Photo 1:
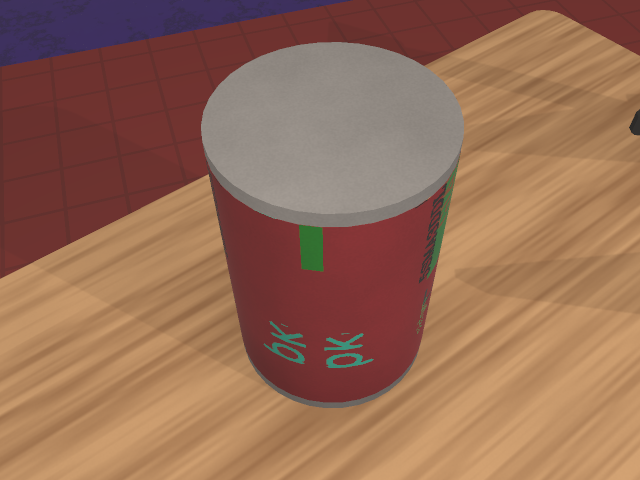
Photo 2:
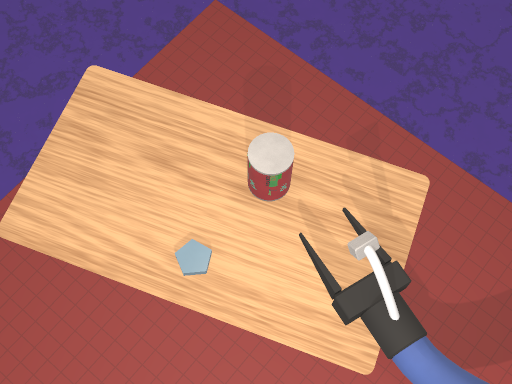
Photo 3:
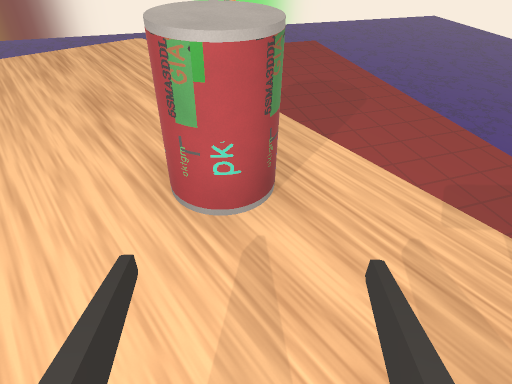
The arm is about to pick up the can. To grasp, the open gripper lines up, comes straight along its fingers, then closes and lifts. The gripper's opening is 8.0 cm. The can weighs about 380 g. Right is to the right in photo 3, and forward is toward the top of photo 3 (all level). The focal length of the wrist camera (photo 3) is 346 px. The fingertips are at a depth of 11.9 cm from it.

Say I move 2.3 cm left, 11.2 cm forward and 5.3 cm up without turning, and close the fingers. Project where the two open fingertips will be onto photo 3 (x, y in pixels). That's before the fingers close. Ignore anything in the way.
(131, 20) and (289, 24)

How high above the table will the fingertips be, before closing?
10.8 cm

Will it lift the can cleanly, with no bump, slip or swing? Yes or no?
Yes

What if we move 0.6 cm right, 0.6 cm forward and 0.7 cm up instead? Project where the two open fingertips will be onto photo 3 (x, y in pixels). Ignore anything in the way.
(154, 235) and (384, 240)

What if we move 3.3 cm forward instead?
(157, 201) and (347, 205)
